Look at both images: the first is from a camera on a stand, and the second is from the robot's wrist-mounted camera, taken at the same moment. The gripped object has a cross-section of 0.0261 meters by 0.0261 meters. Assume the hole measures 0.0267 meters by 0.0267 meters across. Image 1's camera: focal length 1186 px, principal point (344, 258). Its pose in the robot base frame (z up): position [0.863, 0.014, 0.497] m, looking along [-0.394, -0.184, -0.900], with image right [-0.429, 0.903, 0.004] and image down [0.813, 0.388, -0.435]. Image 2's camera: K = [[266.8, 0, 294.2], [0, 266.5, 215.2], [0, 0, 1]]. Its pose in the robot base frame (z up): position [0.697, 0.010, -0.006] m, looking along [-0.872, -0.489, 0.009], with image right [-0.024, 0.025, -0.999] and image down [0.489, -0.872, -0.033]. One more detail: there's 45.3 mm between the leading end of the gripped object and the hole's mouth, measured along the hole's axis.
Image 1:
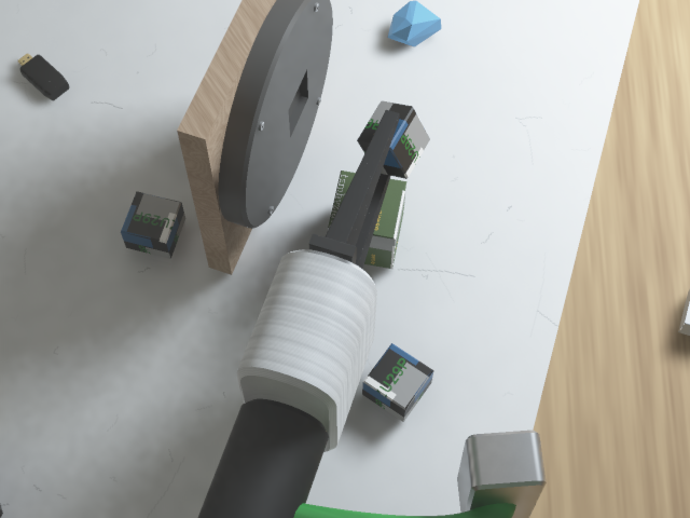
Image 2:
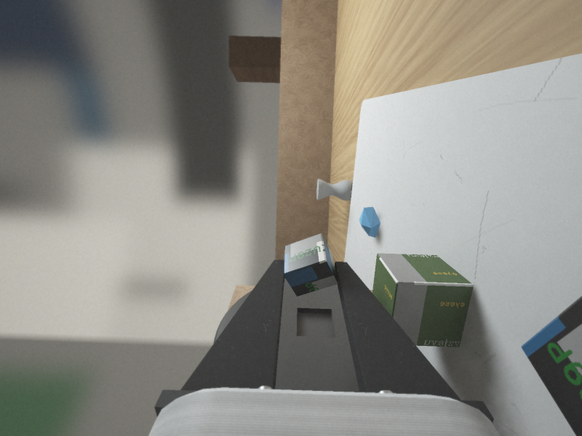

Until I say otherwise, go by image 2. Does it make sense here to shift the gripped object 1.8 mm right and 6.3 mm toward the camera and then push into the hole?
Not yet. That move goes the wrong way. Swing the gripped object's tail end 24° right and 12° away from the camera, pivoting on its leading end. Shift the gripped object 1.8 mm right and 6.3 mm away from the camera. Then guide it straight in.
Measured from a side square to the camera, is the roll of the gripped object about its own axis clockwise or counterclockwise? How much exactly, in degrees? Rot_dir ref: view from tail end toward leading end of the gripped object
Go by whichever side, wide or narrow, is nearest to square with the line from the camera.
16° clockwise
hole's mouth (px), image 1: (298, 103)
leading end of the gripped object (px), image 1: (377, 136)
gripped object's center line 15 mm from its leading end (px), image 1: (401, 141)
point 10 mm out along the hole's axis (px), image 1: (316, 109)
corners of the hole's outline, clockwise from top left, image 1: (307, 68), (308, 97), (290, 138), (288, 110)
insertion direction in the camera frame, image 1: [-0.94, -0.31, 0.15]
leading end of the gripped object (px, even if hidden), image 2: (315, 275)
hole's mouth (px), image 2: (315, 321)
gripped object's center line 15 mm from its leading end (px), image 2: (306, 259)
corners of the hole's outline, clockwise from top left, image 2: (297, 307), (331, 309), (335, 337), (296, 336)
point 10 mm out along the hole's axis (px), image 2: (316, 311)
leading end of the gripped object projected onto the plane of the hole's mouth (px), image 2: (312, 328)
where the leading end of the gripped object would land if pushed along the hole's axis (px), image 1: (294, 110)
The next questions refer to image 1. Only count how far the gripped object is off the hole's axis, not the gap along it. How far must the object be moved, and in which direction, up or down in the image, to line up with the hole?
3.9 mm up
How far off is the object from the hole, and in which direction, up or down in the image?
3.9 mm down
